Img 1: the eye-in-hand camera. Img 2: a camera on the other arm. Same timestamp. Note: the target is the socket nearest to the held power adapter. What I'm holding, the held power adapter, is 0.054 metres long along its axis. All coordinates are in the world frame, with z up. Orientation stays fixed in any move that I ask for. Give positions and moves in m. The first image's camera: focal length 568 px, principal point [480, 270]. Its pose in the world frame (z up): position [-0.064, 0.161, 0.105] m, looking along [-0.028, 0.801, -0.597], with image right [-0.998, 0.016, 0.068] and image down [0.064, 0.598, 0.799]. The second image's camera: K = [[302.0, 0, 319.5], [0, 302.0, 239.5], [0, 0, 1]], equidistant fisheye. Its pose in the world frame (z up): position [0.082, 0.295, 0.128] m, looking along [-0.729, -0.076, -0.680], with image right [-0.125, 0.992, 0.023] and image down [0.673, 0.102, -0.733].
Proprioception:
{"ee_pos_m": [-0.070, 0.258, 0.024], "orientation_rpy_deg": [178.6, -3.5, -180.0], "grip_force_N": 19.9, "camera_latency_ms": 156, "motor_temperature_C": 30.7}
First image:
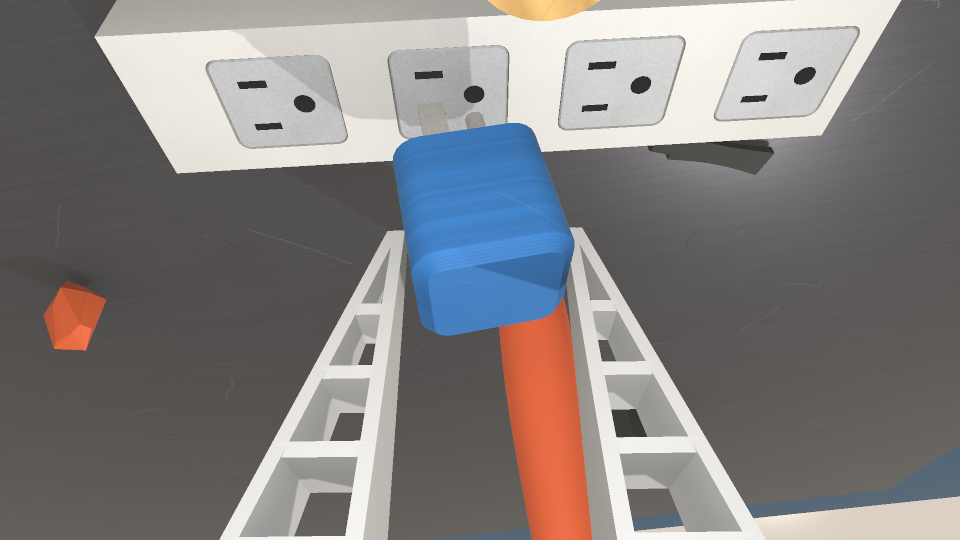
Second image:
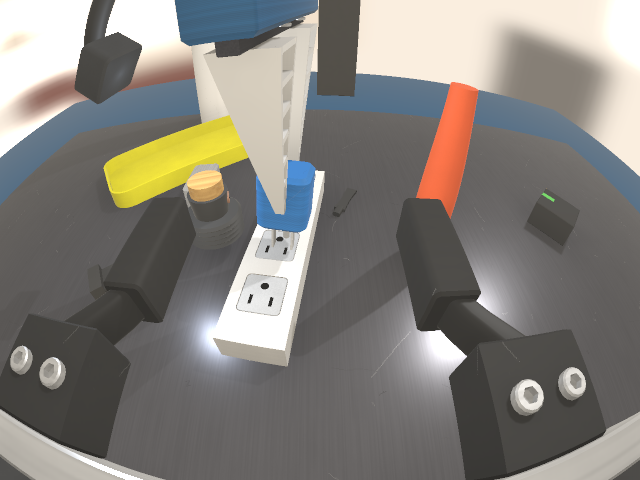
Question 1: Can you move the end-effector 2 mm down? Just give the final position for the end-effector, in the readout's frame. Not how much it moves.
[-0.070, 0.258, 0.022]

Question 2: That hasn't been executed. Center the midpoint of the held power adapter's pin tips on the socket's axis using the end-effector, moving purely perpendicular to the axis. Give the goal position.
[-0.070, 0.253, 0.024]
